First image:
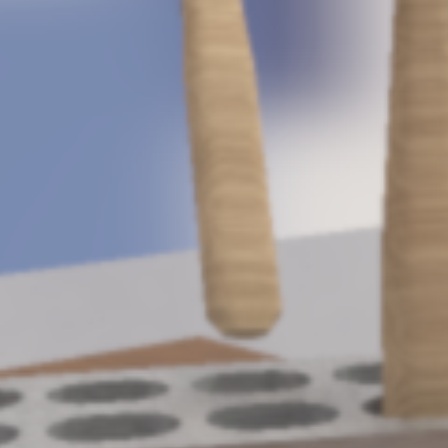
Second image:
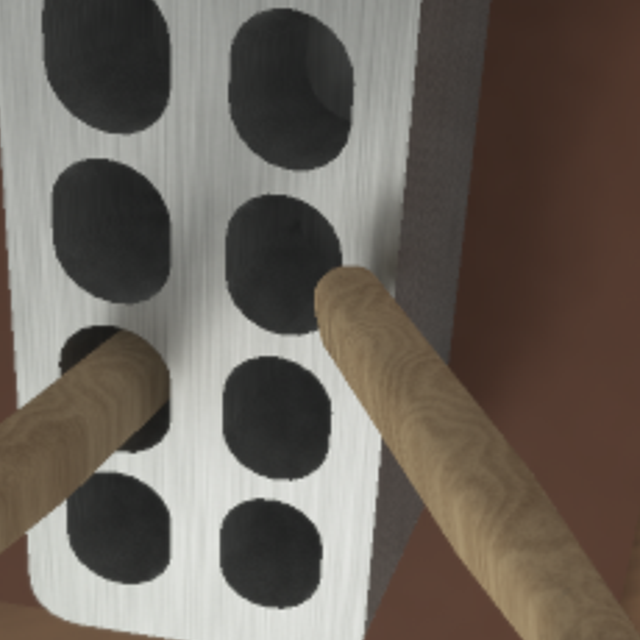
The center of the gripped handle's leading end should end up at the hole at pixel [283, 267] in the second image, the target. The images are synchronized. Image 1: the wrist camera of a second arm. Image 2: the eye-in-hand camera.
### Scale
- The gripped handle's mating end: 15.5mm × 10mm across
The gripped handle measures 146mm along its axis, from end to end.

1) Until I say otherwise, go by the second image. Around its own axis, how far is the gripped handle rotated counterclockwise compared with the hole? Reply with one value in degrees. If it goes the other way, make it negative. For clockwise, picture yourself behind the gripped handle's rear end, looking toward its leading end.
12
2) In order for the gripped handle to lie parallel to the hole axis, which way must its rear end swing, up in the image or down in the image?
Up
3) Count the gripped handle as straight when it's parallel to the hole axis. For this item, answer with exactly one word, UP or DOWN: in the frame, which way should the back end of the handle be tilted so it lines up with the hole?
UP
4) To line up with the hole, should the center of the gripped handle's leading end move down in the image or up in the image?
Up
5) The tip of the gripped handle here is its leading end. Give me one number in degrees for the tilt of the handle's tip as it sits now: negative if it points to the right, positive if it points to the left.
+31°
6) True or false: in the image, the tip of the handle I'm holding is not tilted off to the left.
False
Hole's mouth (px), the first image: [251, 381]
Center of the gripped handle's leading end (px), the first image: [246, 333]
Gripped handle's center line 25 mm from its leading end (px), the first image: [234, 219]
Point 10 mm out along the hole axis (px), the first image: [249, 330]
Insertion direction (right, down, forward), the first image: [0.05, 0.98, 0.19]
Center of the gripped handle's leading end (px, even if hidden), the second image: [343, 302]
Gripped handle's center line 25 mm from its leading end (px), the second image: [396, 376]
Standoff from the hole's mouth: 7.1 mm
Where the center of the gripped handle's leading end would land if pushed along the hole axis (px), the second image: [356, 286]
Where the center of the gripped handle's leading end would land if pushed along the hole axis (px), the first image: [247, 368]
